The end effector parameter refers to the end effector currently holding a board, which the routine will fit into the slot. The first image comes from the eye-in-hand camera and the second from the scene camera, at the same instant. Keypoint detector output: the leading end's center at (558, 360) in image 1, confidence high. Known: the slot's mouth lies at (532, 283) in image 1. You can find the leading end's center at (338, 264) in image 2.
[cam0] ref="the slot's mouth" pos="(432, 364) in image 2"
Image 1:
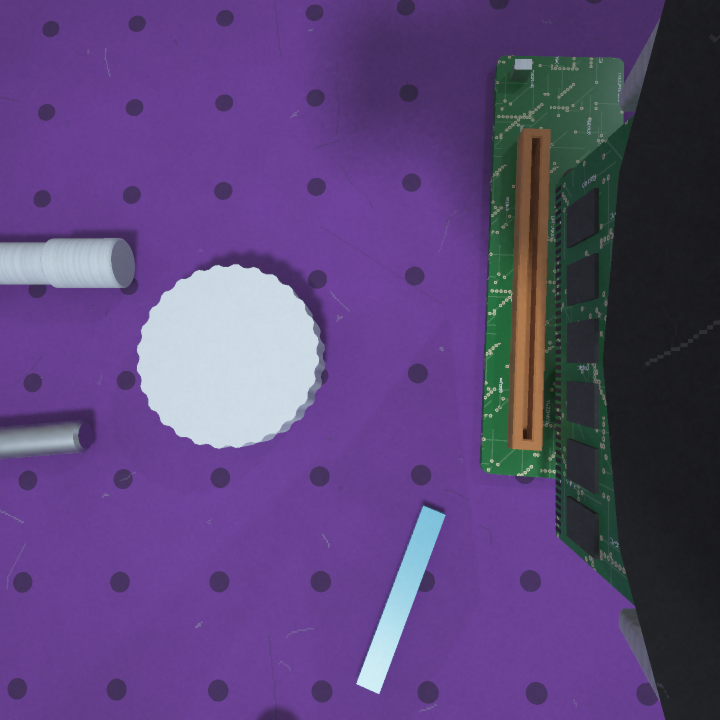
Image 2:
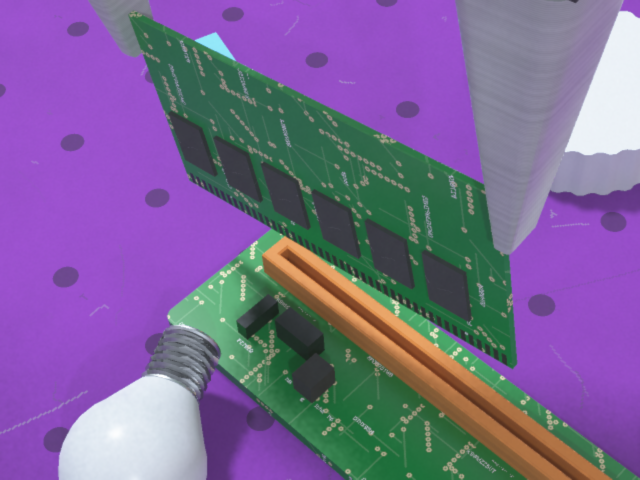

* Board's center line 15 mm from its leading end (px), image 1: (583, 360)
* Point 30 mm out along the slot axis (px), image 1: (566, 251)
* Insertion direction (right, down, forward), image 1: [0.06, 0.11, 0.99]
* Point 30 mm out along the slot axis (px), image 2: (436, 282)
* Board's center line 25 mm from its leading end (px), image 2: (319, 186)
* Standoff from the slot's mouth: 16.5 mm
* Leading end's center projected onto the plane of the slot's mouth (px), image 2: (341, 308)
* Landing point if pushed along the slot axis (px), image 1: (539, 366)

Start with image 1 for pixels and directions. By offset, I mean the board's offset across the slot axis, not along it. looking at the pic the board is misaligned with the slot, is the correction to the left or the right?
to the left

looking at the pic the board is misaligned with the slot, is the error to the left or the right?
to the right

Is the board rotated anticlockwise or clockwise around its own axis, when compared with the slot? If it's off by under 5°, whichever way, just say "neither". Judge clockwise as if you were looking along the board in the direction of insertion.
neither

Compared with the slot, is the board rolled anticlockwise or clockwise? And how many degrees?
Anticlockwise, 4°

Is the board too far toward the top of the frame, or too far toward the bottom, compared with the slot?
Too far toward the bottom

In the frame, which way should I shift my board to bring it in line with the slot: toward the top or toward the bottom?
top

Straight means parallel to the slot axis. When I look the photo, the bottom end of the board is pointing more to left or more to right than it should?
left

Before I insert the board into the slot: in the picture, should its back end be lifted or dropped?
Lifted

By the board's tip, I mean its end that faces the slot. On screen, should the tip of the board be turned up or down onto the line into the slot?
down
